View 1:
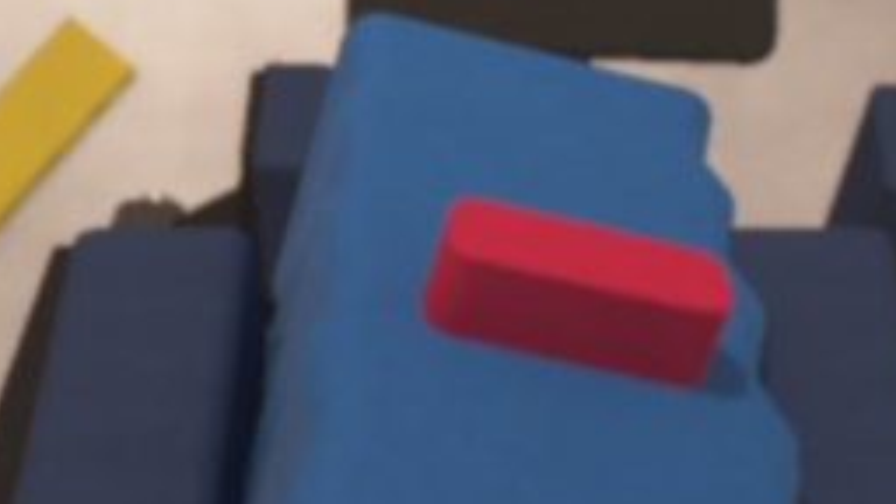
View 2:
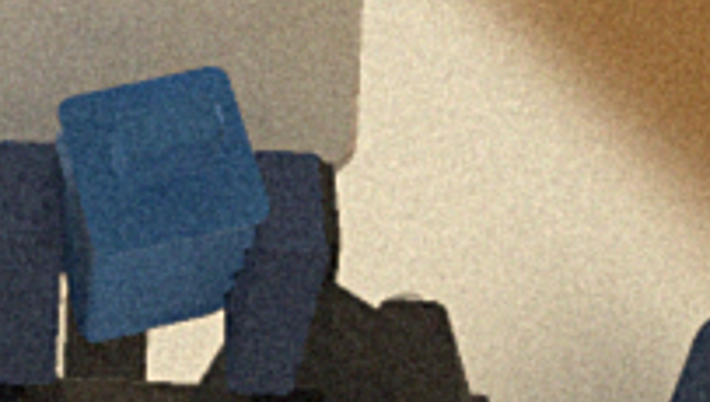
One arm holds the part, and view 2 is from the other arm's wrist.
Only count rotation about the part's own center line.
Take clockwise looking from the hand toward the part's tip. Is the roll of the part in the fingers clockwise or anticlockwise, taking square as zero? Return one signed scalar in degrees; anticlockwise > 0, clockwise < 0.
-16

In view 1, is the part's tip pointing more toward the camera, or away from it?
Away
